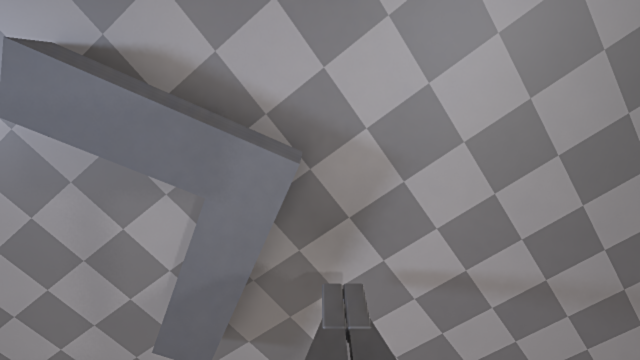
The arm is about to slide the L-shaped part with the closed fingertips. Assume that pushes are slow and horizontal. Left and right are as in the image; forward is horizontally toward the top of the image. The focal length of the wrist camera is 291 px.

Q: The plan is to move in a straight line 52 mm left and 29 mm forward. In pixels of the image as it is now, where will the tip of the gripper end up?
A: (225, 237)

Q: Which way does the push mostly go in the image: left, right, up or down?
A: left

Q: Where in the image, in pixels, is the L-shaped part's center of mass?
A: (190, 210)

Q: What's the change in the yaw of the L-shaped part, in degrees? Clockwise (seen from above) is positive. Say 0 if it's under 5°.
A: 0
